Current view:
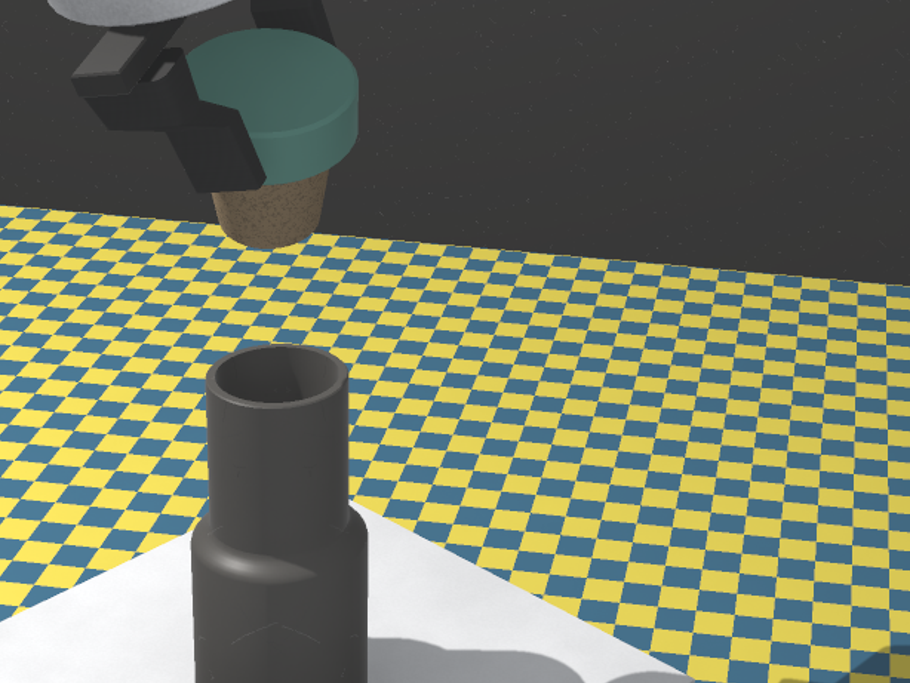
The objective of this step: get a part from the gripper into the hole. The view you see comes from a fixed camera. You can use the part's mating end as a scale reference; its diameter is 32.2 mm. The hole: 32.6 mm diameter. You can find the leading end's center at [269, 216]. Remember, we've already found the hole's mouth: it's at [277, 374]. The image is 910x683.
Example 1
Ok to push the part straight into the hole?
Not yet. Tilt the part's top 18° to the far side, pivoting on its leading end. Move the part 1 mm right. Then guide it straight in.
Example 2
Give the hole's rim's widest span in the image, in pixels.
124
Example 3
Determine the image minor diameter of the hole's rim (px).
56
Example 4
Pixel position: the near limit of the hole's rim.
[278, 402]
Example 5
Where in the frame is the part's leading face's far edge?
[268, 185]
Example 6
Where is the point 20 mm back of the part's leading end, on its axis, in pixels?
[267, 155]
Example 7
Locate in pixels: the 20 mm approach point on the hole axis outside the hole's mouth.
[276, 305]
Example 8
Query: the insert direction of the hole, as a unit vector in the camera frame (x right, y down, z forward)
[-0.05, 0.94, 0.35]
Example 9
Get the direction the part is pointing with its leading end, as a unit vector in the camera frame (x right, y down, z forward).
[-0.08, 0.79, 0.61]
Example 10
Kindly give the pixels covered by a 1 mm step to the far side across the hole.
1.7
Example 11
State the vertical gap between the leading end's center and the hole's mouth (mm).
45
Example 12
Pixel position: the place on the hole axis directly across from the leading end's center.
[275, 215]
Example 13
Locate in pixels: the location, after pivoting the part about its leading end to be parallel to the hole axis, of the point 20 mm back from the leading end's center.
[268, 143]
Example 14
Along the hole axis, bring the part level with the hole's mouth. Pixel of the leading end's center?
[272, 375]
